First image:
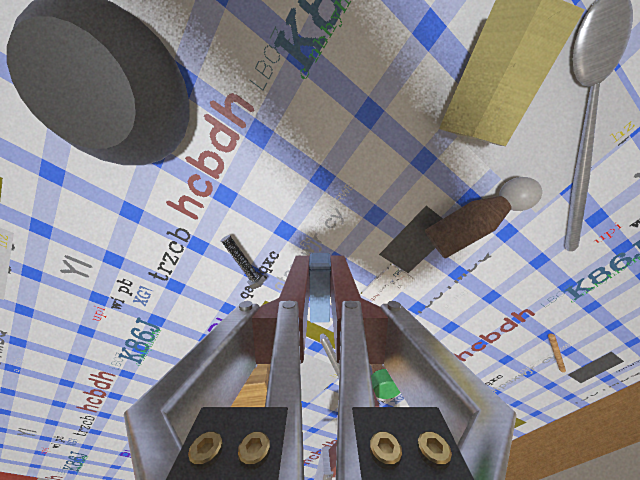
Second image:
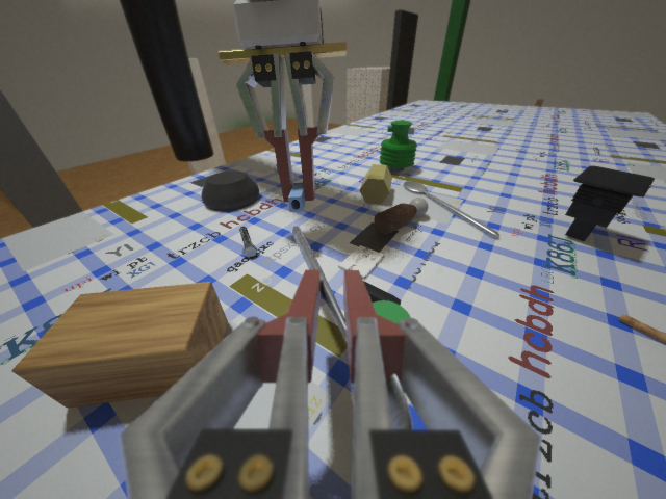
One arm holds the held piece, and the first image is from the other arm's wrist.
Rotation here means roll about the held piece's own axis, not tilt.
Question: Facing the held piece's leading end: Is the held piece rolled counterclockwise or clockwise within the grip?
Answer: Counterclockwise
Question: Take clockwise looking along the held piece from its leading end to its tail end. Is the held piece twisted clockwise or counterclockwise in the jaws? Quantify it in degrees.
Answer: Counterclockwise, 18.3°
